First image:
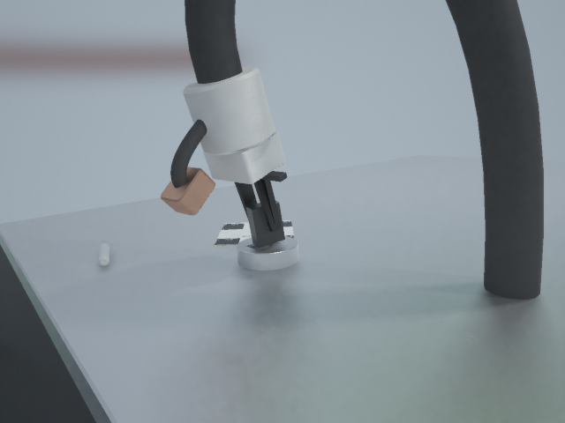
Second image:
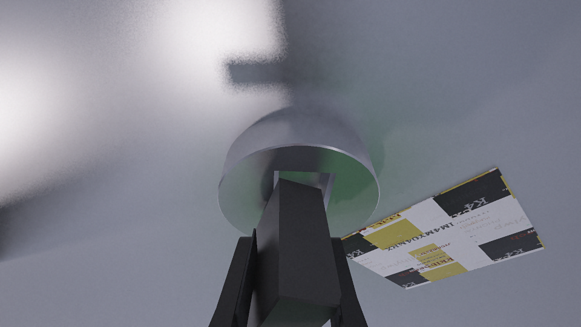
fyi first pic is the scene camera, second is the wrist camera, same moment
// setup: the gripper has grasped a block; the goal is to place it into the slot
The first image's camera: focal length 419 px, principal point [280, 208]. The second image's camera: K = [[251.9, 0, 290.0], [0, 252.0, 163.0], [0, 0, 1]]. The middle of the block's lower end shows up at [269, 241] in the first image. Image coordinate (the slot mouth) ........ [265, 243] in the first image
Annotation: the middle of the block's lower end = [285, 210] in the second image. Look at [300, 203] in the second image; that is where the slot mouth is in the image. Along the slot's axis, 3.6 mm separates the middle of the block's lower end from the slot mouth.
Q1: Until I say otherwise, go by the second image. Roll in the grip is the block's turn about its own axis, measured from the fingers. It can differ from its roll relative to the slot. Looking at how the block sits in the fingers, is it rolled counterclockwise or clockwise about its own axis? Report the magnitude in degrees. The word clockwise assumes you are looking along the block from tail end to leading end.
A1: 21 degrees clockwise
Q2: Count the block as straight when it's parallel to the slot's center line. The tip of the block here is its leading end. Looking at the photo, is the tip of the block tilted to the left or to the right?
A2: To the left.
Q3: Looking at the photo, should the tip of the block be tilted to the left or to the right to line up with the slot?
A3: To the right.
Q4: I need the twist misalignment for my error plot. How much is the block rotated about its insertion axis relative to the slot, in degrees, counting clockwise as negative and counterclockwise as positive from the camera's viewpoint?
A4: -17°
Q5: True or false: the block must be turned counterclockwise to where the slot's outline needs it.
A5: True
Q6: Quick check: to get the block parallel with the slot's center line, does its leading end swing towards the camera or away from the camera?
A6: towards
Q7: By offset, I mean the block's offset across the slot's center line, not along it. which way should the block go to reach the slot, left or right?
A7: right
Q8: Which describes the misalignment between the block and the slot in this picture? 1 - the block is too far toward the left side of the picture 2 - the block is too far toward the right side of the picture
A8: 1
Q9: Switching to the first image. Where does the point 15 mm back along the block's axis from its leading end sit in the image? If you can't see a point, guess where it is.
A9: [266, 229]
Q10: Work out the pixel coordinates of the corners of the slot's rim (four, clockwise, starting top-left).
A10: [247, 245], [271, 238], [283, 242], [258, 249]
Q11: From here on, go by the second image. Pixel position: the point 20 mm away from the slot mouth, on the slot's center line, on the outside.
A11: [302, 248]
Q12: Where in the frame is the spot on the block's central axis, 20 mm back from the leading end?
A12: [286, 253]
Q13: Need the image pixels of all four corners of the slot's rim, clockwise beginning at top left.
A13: [278, 174], [331, 176], [317, 227], [276, 225]
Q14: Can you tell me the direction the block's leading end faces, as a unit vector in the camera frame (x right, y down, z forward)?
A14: [-0.03, -0.59, 0.81]
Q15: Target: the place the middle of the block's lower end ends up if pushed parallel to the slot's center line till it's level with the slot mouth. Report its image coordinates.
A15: [285, 203]
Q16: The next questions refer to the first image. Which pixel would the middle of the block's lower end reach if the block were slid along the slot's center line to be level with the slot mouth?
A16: [269, 245]
